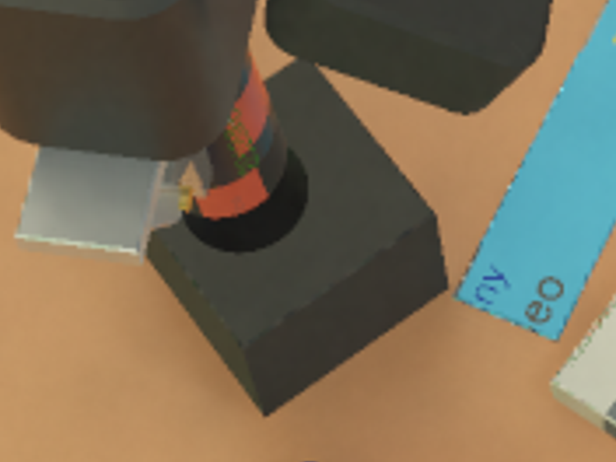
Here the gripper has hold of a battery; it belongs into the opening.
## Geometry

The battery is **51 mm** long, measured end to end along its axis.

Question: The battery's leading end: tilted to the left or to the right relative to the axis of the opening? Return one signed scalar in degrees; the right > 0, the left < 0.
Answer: +3
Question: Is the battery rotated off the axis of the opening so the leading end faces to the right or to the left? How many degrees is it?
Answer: 3 degrees right
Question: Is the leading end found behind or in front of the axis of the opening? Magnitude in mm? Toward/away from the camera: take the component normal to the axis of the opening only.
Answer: 6.6 mm in front
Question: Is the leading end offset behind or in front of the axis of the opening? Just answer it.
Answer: In front
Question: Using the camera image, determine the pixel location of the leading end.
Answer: (223, 159)
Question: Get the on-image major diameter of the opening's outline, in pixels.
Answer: 132
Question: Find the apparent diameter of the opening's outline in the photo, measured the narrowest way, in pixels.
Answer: 117
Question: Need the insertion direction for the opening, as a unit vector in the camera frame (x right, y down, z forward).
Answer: [0.02, 0.53, 0.84]
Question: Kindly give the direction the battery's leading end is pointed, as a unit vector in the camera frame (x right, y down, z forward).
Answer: [0.09, 0.54, 0.84]
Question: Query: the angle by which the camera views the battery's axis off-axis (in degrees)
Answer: 29
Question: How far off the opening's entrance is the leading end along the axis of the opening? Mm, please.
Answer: 30.5 mm
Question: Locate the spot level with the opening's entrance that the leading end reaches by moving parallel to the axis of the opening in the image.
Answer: (242, 222)
